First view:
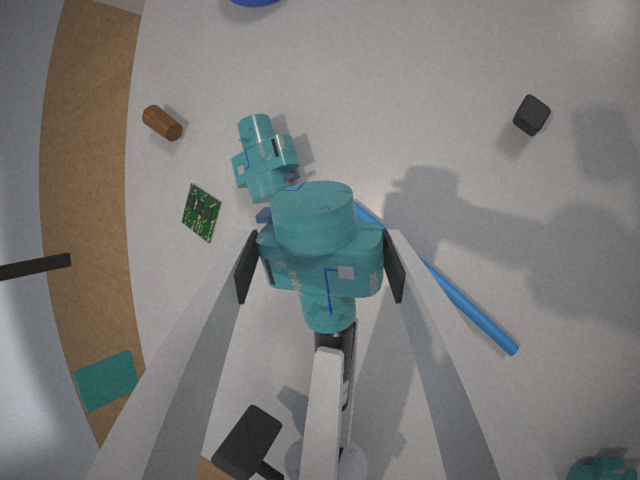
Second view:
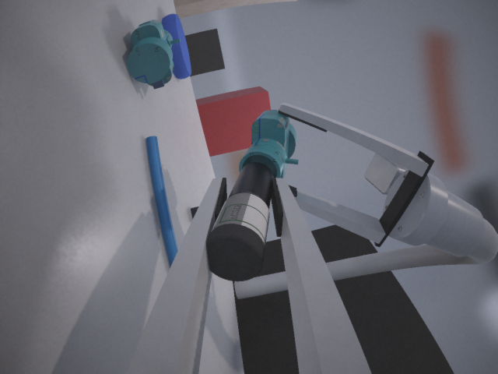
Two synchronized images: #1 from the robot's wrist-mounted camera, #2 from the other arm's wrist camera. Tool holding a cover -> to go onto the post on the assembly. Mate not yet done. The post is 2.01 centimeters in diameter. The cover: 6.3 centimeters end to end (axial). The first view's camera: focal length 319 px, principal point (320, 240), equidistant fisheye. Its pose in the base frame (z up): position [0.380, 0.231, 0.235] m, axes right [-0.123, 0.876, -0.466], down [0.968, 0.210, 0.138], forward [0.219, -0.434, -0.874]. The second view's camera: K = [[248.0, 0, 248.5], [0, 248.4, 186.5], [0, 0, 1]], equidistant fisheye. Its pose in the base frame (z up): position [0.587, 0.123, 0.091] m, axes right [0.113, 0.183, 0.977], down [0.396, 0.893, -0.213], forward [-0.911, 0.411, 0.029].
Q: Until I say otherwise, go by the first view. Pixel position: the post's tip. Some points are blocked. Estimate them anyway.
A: (333, 320)
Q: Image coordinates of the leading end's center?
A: (329, 314)
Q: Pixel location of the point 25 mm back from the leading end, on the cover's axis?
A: (323, 274)
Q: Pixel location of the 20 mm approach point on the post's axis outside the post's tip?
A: (334, 287)
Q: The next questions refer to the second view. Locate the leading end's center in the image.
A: (259, 171)
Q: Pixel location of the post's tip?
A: (256, 177)
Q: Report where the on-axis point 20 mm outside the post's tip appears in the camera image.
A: (260, 164)
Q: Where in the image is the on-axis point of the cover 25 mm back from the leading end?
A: (267, 154)
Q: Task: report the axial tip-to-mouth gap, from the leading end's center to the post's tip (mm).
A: 4
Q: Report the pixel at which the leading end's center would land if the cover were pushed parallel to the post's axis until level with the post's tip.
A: (258, 174)
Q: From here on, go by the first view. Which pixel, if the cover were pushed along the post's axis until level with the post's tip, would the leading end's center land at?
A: (329, 320)
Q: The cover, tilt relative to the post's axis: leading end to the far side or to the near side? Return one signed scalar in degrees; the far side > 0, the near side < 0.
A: 6
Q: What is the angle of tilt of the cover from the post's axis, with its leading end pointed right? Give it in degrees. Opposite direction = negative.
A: 7
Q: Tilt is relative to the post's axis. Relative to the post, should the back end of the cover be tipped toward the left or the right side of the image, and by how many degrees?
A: Toward the right side, 7 degrees
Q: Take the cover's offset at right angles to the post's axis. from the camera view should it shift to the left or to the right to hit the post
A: to the right
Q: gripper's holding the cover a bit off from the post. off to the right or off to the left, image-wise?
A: to the left
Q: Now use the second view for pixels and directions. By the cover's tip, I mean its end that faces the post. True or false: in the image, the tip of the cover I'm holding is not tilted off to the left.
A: False
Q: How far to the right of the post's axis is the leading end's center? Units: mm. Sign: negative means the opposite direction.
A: 1
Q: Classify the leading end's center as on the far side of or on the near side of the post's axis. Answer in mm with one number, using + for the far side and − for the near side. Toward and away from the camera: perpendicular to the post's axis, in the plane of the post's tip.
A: -2
